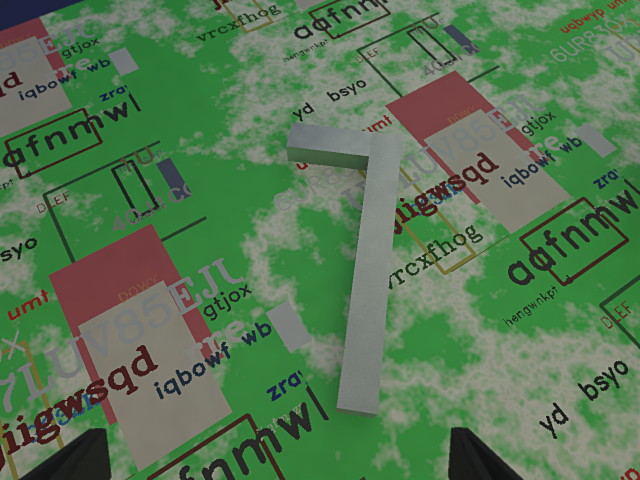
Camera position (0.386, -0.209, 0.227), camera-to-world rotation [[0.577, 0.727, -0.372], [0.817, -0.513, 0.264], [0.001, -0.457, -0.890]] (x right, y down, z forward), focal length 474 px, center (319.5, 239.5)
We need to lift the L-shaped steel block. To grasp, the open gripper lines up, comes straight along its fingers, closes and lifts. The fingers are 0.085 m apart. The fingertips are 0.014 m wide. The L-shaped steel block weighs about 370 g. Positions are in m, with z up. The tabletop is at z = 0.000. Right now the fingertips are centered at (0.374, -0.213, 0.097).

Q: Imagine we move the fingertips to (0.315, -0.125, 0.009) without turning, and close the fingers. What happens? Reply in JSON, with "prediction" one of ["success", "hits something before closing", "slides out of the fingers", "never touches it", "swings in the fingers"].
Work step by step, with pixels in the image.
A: Open fingertips: (289, 250) and (455, 250)
Their height above the table: 0.009 m
Way in: clear.
The fingers overlap it by 0.012 m from their tips.
Width at the pads: 0.019 m
Once gripped, the pads press on it head-on.
Weight: about 370 g
Center of mass: (361, 229)
The pads can hold that.
Answer: {"prediction": "success"}

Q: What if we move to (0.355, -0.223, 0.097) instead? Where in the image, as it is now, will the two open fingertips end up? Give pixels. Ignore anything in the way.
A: (42, 412) and (370, 411)
